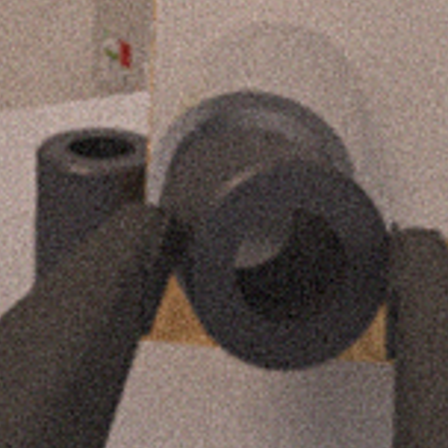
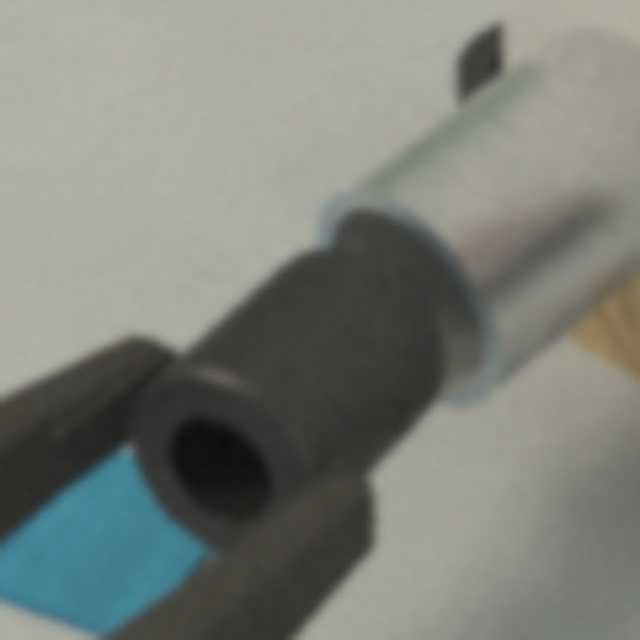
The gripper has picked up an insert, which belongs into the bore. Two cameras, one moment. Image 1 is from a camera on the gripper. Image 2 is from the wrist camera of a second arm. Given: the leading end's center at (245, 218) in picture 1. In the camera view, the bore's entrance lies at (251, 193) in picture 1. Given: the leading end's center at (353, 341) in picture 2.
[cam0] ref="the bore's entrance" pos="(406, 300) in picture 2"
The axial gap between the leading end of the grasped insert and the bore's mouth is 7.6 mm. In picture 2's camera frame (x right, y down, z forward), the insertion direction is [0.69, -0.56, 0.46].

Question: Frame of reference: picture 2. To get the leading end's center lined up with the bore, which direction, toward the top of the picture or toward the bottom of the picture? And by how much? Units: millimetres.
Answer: 0.0 mm
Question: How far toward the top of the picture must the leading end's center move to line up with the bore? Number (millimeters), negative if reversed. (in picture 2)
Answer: 0.0
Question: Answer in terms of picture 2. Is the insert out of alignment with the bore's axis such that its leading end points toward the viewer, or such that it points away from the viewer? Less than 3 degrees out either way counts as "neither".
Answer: away
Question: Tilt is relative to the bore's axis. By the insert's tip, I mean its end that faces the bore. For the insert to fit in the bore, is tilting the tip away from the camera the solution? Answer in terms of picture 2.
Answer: No
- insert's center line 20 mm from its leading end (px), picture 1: (281, 256)
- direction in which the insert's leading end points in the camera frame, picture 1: [-0.19, -0.02, 0.98]
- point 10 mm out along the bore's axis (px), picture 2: (335, 354)
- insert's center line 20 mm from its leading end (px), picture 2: (248, 443)
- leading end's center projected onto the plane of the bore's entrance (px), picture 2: (406, 300)
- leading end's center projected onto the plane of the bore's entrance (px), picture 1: (252, 193)
